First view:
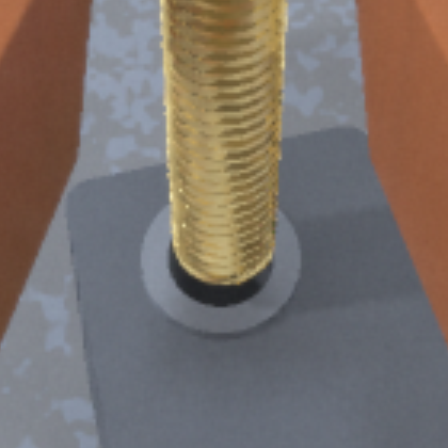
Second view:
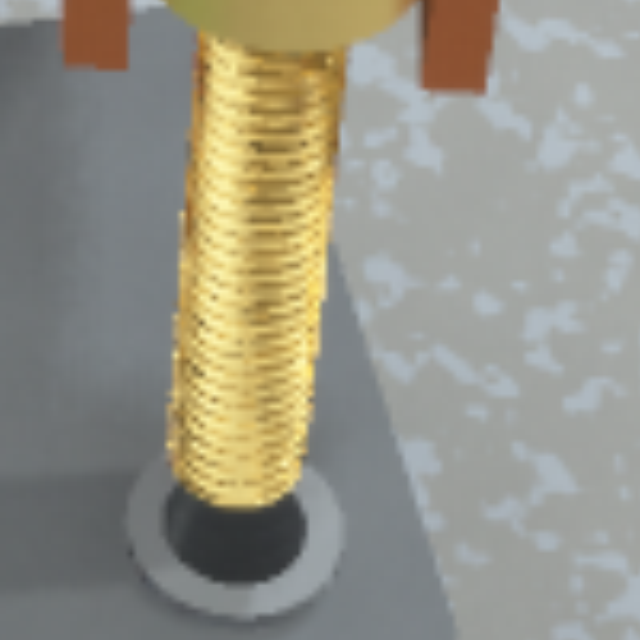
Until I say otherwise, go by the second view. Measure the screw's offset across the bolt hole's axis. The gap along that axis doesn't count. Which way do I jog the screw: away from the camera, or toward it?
toward
